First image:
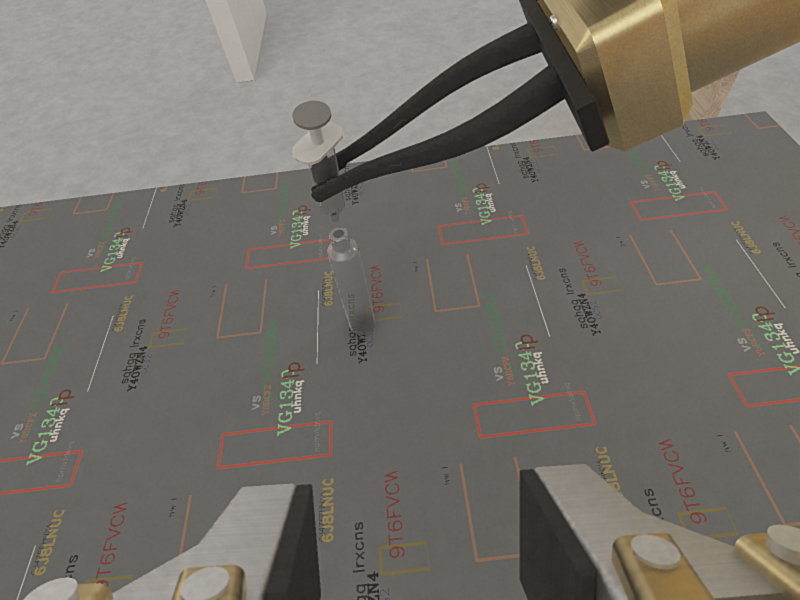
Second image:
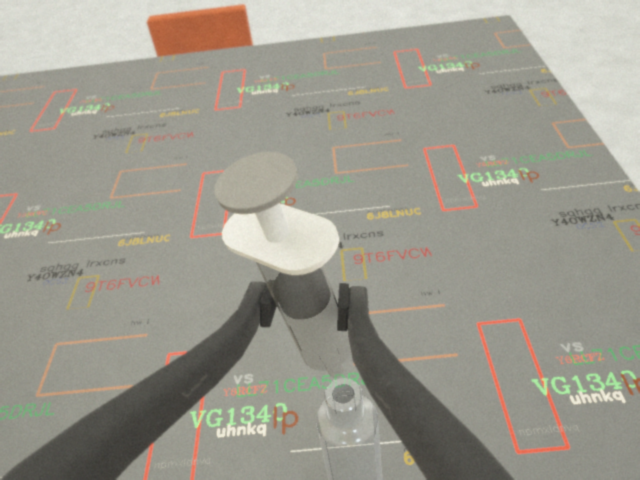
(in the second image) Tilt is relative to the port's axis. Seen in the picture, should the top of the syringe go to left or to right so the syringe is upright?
right
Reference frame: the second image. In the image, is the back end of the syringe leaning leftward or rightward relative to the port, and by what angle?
Leftward, 8°
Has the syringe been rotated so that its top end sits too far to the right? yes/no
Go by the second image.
no
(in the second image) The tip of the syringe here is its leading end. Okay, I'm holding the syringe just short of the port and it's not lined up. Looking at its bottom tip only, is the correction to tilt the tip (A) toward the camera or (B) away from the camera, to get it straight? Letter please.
A
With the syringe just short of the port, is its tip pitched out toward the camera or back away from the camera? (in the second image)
Back away from the camera
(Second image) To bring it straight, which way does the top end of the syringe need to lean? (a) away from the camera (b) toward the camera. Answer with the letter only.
a
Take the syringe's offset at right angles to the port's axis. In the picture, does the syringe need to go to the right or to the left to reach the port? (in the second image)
It needs to go to the right.
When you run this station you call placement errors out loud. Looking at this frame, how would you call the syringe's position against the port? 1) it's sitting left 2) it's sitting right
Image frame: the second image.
1
